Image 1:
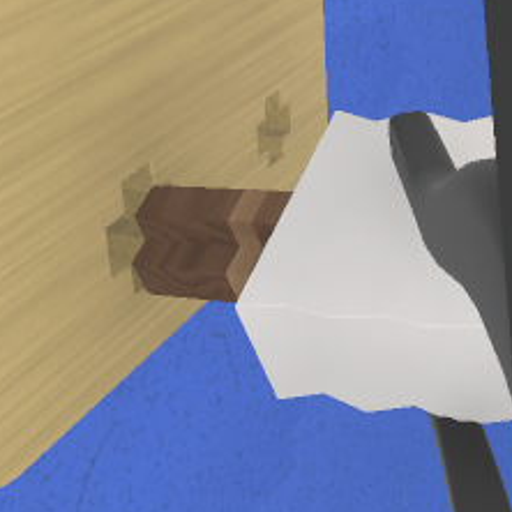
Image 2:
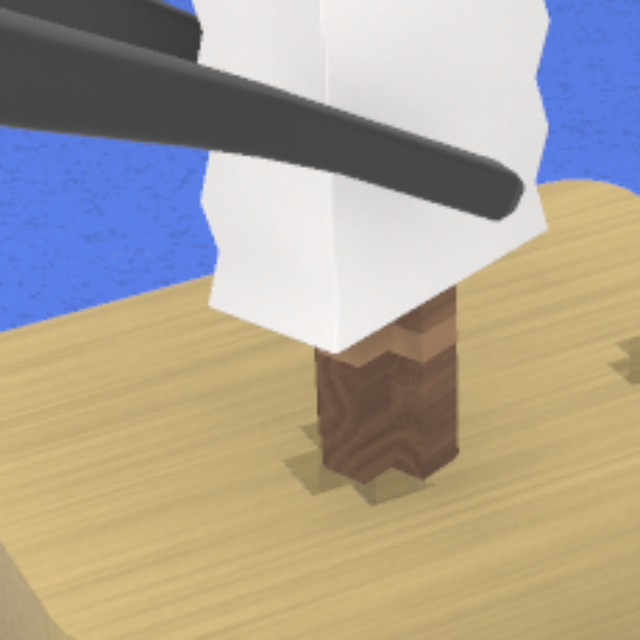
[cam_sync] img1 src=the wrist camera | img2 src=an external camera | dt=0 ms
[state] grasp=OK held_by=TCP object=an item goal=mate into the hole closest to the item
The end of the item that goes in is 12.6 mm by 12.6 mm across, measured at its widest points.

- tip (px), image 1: [161, 239]
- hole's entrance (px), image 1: [143, 228]
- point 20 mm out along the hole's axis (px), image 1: [302, 255]
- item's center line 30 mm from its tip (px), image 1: [407, 257]
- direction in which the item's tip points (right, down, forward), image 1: [-0.86, -0.06, 0.51]
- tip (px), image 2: [387, 449]
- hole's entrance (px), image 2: [364, 454]
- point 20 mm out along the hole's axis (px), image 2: [367, 270]
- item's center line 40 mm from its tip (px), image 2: [374, 37]
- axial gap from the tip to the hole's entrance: 1 mm
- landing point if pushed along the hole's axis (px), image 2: [387, 460]
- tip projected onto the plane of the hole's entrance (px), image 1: [152, 237]
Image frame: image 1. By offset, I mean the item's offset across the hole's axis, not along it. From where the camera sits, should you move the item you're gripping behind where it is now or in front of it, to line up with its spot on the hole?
In front
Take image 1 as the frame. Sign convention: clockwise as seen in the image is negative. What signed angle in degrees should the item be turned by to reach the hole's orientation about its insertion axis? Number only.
-21
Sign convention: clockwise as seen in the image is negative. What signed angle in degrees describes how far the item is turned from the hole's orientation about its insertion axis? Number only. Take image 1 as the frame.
21
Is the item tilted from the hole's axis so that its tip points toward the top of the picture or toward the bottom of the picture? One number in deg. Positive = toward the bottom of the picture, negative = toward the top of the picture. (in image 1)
5
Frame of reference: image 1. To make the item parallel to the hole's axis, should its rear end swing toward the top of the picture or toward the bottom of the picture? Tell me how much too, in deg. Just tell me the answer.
down, 5 degrees
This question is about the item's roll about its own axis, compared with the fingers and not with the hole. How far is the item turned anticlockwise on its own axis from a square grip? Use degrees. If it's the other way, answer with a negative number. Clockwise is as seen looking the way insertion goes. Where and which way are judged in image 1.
21
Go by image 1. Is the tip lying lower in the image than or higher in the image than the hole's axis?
lower
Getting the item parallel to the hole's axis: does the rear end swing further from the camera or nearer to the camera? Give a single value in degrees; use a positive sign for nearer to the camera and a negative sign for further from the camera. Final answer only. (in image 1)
-3
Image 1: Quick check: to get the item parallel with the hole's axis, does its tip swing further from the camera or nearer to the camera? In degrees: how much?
nearer, 3 degrees
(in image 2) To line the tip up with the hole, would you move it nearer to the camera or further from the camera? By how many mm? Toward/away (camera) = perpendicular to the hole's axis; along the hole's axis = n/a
further, 1 mm
